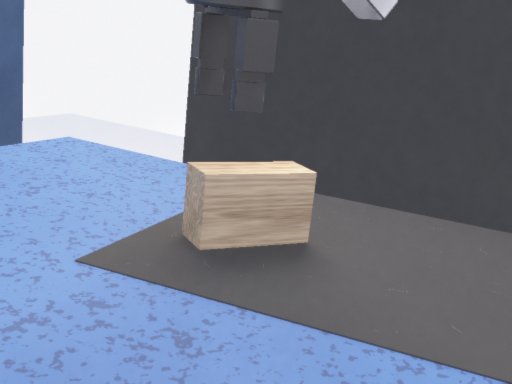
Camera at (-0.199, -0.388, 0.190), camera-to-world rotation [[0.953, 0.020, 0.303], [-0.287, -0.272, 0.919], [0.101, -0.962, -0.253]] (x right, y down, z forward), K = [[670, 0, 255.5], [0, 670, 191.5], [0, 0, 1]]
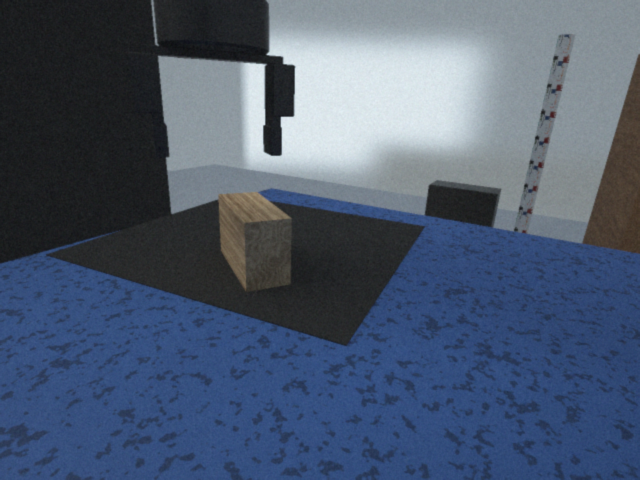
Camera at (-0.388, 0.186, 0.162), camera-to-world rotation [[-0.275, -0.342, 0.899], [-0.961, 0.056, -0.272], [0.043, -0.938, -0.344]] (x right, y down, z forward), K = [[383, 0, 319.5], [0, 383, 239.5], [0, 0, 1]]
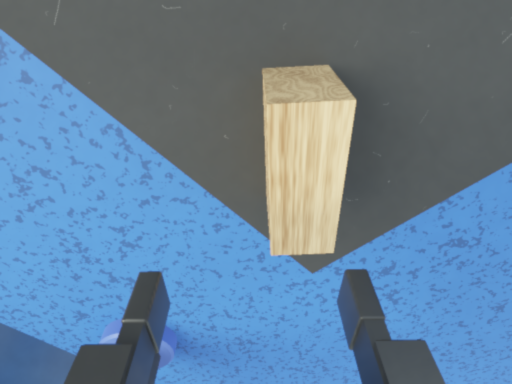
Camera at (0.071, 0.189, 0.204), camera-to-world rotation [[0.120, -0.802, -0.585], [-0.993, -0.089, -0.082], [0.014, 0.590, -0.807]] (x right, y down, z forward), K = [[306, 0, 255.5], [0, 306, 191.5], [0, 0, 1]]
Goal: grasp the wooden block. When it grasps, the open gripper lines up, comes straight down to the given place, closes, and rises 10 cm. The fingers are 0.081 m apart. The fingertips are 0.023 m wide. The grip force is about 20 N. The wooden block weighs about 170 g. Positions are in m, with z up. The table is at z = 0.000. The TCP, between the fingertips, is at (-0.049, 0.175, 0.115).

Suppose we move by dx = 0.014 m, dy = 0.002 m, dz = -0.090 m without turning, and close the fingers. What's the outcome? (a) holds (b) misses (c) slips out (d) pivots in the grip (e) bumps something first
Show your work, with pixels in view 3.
Open fingertips: (192, 163) and (311, 162)
Their height above the table: 0.025 m
Way in: a finger hits the wooden block at (321, 212).
Answer: e

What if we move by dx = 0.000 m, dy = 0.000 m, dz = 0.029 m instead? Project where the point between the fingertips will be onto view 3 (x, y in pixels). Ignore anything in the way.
(254, 348)

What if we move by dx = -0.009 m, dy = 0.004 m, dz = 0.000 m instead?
(243, 298)

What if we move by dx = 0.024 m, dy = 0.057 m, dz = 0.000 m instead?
(122, 242)

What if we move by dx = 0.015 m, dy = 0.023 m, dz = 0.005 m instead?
(203, 272)
